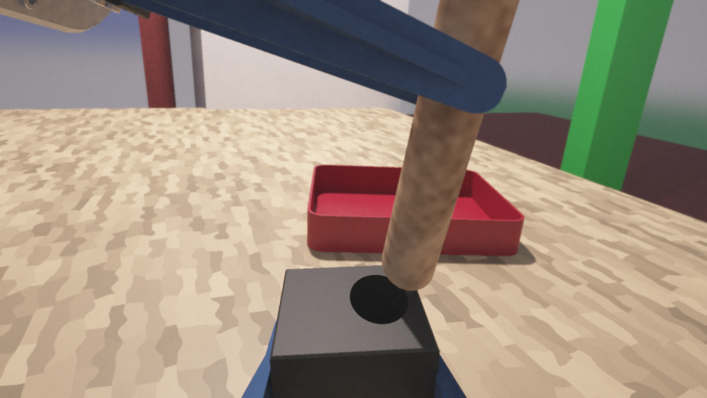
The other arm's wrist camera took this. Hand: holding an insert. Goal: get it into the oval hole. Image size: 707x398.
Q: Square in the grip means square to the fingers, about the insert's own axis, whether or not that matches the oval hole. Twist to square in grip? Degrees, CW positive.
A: -9°

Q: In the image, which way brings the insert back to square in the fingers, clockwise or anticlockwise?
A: anticlockwise

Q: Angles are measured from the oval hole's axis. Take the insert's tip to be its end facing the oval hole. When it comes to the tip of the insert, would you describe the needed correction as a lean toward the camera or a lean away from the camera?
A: Toward

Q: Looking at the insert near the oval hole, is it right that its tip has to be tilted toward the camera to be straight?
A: Yes

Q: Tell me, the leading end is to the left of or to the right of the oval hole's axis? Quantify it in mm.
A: Right, 8.0 mm

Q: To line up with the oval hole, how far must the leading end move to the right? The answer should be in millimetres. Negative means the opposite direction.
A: -8.0

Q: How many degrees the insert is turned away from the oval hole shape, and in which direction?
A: 11° clockwise

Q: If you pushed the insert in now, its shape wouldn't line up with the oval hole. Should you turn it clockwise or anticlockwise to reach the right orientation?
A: Turn it anticlockwise.

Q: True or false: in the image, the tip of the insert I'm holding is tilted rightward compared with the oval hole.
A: False

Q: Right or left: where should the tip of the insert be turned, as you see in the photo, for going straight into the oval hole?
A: right

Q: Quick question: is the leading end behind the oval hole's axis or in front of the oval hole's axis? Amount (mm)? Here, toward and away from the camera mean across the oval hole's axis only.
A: Behind, 10.4 mm

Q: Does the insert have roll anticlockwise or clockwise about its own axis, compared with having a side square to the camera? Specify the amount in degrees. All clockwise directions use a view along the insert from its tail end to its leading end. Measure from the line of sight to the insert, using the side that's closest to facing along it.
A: Anticlockwise, 7°

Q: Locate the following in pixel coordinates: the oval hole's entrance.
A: (378, 297)

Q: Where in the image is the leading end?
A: (407, 265)

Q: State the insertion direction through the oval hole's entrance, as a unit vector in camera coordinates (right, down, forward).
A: [0.01, 0.94, 0.35]

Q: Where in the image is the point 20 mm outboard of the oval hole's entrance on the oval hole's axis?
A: (378, 231)

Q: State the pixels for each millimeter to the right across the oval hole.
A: 3.6

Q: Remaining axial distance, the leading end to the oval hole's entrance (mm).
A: 4.4 mm

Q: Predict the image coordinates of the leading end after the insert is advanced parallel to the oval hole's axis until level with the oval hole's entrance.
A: (406, 278)
